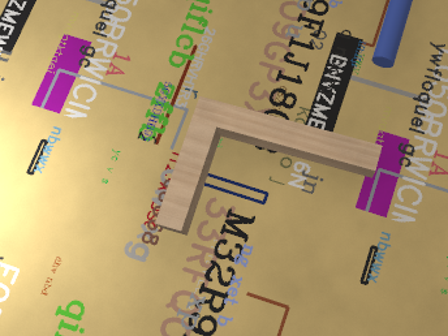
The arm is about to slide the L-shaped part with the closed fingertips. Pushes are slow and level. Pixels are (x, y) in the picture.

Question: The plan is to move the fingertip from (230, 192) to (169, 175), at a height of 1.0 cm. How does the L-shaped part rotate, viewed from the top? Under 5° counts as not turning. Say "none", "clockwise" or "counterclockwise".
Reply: clockwise
